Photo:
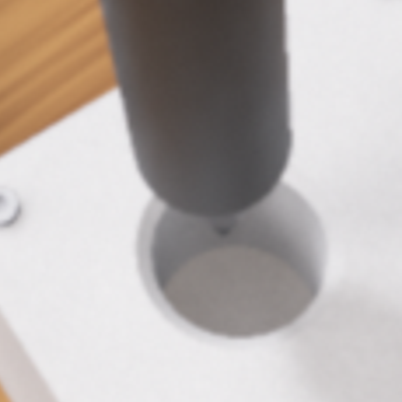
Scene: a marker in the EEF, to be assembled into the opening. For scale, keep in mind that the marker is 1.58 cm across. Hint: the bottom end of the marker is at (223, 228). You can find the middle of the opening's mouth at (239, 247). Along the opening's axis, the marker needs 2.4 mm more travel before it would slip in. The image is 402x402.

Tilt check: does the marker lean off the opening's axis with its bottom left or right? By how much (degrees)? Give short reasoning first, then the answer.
Bottom at (223, 228)
50 mm back along its center line: (197, 28)
If it were straight, that would be at (227, 28)
The difference has a component of 30.0 px left
At about 11.46 px/mm, that's 30.0 / 11.46 = 2.6 mm
Its back end leans asin(2.6 / 50) = 3° that way, so its bottom points right
Answer: right, 3°
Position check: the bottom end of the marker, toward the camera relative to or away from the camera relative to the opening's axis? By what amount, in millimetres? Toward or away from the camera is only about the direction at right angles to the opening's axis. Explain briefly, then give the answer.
Bottom at (223, 228), opening at (239, 247)
Gap along the axis ≈ 2.4 mm
Pushed straight in, it lands at (223, 236)
Its miss has a component of 10.8 px away from the camera
Scale that way ≈ 8.8 px/mm
Offset = 10.8 / 8.8 = 1.2 mm
Answer: away, 1.2 mm
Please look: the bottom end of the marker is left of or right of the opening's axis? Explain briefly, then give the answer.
Bottom at (223, 228), opening at (239, 247)
Gap along the axis ≈ 2.4 mm
Pushed straight in, it lands at (223, 236)
Its miss has a component of 17.1 px left
Scale that way ≈ 9.26 px/mm
Offset = 17.1 / 9.26 = 1.8 mm
Answer: left
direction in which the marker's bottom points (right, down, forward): [0.06, 0.48, 0.88]
